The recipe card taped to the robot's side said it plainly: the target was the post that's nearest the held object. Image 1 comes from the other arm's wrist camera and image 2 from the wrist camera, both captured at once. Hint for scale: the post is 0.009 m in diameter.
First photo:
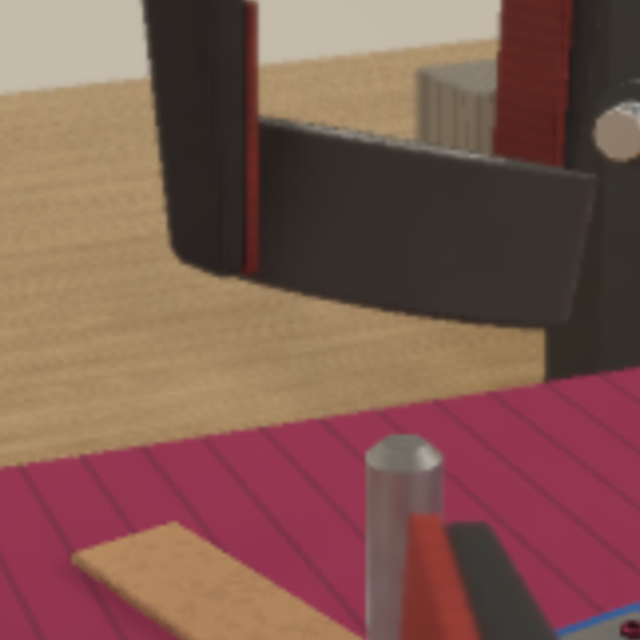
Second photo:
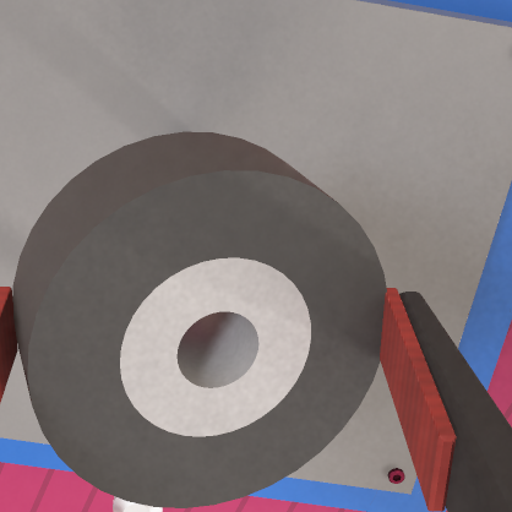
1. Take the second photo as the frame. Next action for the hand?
Swing the held object's tail end 17° to the left, pivoting on its leading end. Shift the held object 5.8 mm further from the camera. Then slide it straight on.
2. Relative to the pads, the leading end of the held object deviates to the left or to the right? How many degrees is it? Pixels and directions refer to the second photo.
17° left
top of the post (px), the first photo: (403,442)
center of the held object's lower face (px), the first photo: (369,287)
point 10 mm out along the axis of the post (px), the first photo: (403,362)
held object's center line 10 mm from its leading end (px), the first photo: (385,203)
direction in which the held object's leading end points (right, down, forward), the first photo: [-0.17, 0.97, 0.15]
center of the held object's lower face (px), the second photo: (179,290)
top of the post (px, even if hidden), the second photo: (180,271)
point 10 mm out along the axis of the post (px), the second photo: (178,301)
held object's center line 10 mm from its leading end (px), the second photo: (201,323)
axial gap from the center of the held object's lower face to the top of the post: 17.6 mm
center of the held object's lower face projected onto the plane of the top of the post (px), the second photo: (182,238)
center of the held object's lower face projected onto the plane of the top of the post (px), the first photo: (370,427)
